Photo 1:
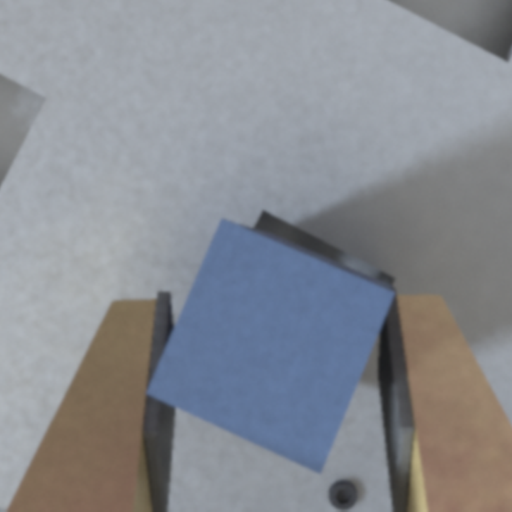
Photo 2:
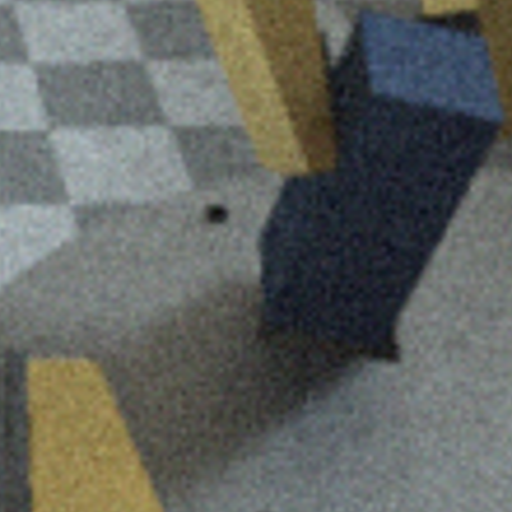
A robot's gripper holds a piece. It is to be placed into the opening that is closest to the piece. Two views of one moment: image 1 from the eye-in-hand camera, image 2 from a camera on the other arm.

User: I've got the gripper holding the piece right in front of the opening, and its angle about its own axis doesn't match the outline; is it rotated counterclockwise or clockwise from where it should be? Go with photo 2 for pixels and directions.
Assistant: It's rotated 5° counterclockwise from where it should be.
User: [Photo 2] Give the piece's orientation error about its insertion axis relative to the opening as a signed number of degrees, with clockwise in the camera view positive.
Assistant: -5°
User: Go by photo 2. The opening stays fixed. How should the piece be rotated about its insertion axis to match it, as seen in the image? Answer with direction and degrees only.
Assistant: clockwise 5 degrees
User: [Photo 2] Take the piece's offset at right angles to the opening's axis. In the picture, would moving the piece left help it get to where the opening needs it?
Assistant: No
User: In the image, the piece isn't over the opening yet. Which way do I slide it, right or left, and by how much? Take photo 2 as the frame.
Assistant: Right, 1.8 mm
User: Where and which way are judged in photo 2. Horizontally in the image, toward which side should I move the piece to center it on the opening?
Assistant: The right.
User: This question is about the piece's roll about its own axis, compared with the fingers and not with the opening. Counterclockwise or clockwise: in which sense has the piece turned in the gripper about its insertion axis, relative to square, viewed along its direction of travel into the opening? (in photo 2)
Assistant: Clockwise
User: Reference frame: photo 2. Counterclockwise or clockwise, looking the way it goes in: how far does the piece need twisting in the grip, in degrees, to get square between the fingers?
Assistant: counterclockwise, 24 degrees
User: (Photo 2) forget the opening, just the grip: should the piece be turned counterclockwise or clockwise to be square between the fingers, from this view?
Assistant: counterclockwise
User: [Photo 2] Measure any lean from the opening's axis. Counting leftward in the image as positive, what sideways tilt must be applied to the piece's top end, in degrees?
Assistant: 11°
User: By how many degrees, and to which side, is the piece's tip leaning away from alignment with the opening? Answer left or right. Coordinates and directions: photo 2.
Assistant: 11 degrees, left
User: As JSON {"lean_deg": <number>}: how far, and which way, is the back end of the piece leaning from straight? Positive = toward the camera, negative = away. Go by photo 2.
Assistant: {"lean_deg": 4}
